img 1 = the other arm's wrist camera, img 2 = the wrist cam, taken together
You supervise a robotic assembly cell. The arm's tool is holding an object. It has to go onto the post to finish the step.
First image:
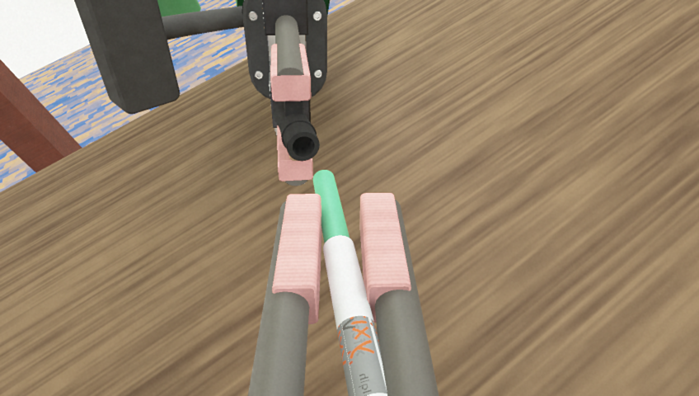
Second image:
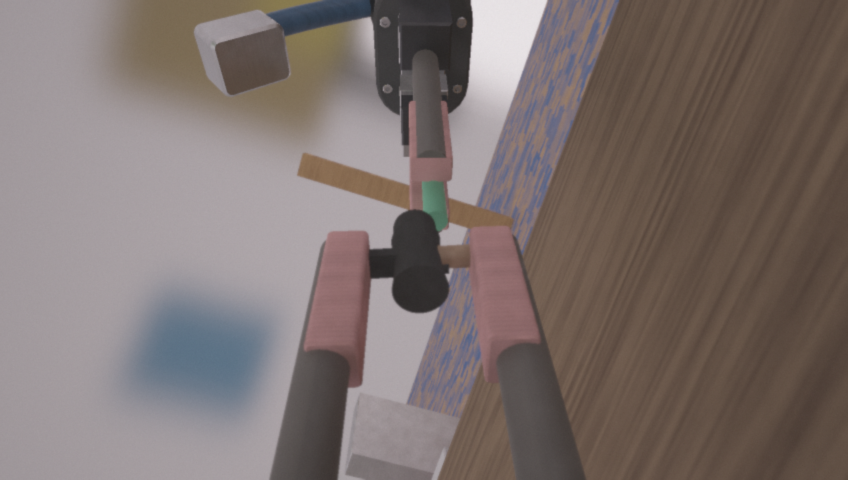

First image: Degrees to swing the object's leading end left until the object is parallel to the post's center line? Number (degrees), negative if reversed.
7
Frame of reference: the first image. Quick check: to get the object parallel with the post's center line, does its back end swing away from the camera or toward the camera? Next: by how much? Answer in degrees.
Toward, 1°
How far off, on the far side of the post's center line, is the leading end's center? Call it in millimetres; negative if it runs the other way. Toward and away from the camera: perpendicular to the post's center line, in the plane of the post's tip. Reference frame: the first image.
-7
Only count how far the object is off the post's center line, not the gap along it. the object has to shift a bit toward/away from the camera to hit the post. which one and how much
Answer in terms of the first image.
away, 7 mm
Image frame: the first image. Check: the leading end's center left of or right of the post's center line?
Left
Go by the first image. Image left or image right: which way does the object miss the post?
Image left
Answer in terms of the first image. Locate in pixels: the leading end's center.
[303, 146]
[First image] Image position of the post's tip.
[323, 178]
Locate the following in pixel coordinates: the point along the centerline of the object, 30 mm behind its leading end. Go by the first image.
[289, 114]
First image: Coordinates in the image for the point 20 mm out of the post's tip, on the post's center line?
[317, 150]
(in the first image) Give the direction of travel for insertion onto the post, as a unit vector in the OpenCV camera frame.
[0.17, 0.59, -0.79]
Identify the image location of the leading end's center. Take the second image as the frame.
[414, 228]
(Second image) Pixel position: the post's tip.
[435, 221]
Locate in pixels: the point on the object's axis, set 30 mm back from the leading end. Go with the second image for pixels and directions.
[420, 287]
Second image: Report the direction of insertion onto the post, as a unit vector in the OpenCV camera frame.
[-0.03, -0.58, 0.81]
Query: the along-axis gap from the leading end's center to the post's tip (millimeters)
12 mm
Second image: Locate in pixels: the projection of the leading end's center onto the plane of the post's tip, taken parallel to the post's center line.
[414, 205]
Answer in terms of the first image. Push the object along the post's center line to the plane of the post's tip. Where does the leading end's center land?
[306, 163]
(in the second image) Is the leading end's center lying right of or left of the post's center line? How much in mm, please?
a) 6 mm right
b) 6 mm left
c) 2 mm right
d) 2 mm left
b
